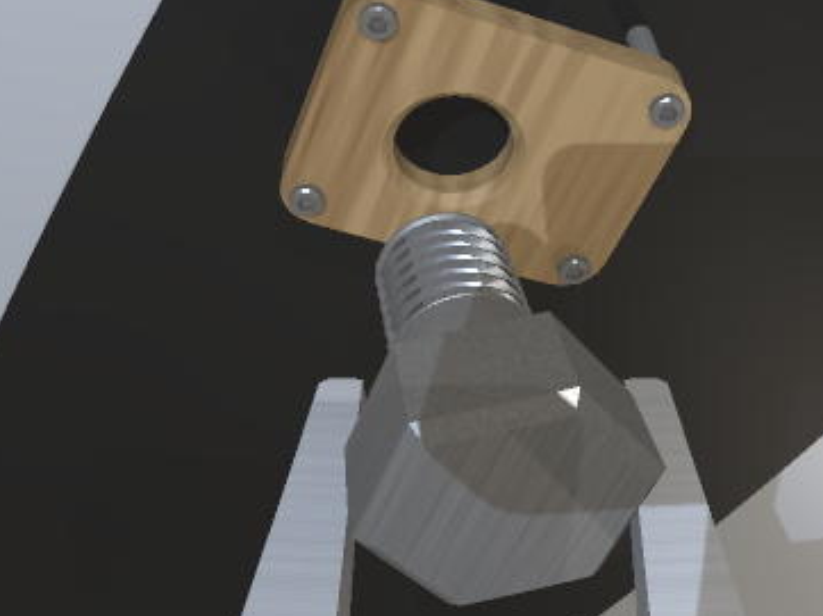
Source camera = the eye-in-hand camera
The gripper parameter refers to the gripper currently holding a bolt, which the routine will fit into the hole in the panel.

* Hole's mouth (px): [454, 152]
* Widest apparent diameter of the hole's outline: 121 px
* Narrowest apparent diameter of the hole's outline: 97 px
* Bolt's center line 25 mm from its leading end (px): [472, 372]
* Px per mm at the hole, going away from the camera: 4.6
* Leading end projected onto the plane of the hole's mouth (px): [432, 124]
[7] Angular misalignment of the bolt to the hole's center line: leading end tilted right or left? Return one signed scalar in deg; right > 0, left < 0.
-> -7
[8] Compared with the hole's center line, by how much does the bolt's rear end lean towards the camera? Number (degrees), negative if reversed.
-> 8
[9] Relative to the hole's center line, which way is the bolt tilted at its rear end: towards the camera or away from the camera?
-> Towards
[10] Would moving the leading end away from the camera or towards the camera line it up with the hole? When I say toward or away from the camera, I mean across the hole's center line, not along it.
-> Away
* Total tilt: 10 degrees
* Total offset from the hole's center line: 7.2 mm
